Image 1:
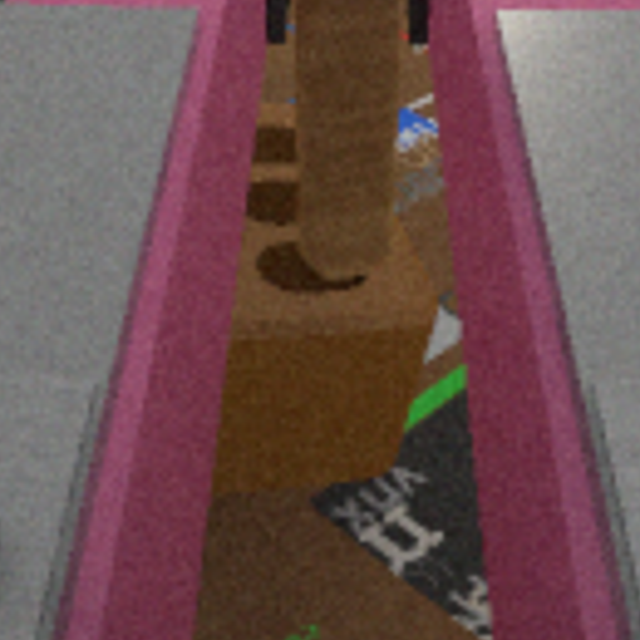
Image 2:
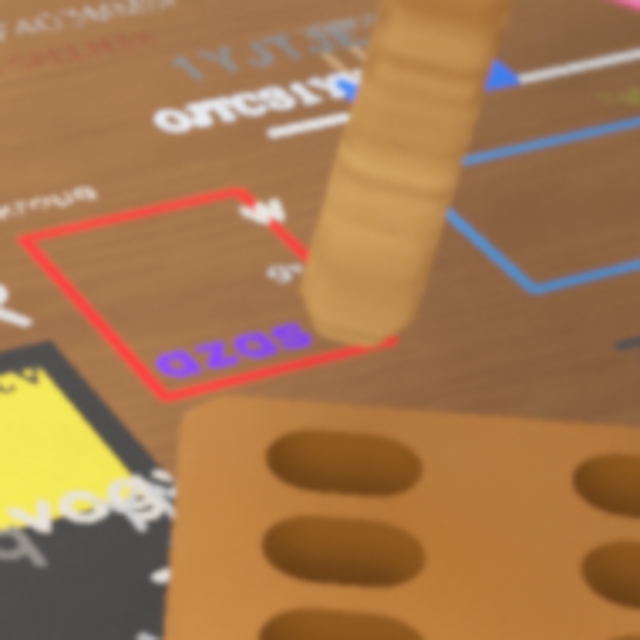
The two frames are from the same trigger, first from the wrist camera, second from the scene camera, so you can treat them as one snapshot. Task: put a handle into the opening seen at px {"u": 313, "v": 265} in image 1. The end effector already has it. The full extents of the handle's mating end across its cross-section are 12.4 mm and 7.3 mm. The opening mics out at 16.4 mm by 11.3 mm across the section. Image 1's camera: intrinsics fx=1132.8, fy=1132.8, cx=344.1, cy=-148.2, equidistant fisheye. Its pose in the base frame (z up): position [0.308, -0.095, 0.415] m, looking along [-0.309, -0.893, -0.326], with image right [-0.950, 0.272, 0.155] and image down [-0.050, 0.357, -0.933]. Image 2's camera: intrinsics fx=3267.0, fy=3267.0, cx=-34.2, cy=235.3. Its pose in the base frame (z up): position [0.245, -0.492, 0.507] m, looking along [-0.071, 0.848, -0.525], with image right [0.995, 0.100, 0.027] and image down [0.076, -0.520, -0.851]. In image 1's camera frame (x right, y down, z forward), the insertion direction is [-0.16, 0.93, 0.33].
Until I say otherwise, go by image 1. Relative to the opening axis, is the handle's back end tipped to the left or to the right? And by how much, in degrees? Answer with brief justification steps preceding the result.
Lower end at [346, 266]
30 mm back along its center line: [347, 75]
If it were straight, that would be at [385, 75]
The difference has a component of 37.2 px to the left
At about 8.48 px/mm, that's 37.2 / 8.48 = 4.4 mm
Its back end leans asin(4.4 / 30) = 8° that way, so its lower end points to the right
So: 8° left
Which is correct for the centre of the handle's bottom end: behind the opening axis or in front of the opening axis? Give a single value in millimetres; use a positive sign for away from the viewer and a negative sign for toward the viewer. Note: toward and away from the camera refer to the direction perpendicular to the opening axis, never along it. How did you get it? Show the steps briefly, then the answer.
Image 1: lower end at [346, 266], opening at [313, 265]
Image 2: lower end at [348, 331], opening at [343, 462]
Let g be the gap along the axis, d the offset away from image 1's camera, and s the offset to the right in image 1
s ≈ 4.5 mm
In image 1 it looks 0.7 mm out along the axis: 0.77 g + 0.64 d - 0.01 s = 0.7
In image 2 it looks 13.8 mm out along the axis: 0.82 g - 0.54 d + 0.19 s = 13.8
Solving: g = 9.2 mm, d = -9.9 mm
So: -9.9
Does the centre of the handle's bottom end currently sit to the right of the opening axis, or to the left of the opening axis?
right
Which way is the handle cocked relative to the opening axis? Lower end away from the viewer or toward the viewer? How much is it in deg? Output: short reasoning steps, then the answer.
If it were straight, the handle would be seen about 50° from end-on
It's seen about 48° from end-on
Its back end leans 50 - 48 = 2° toward the viewer, so its lower end points away from the viewer
So: 2° away
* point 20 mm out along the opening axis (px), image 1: [334, 154]
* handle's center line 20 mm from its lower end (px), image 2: [395, 173]
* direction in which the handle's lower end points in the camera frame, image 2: [-0.17, 0.82, 0.55]
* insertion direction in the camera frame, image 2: [-0.03, 0.85, 0.53]
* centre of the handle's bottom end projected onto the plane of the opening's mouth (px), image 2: [341, 403]
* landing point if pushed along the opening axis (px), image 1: [335, 316]
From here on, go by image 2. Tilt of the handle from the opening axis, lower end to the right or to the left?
left
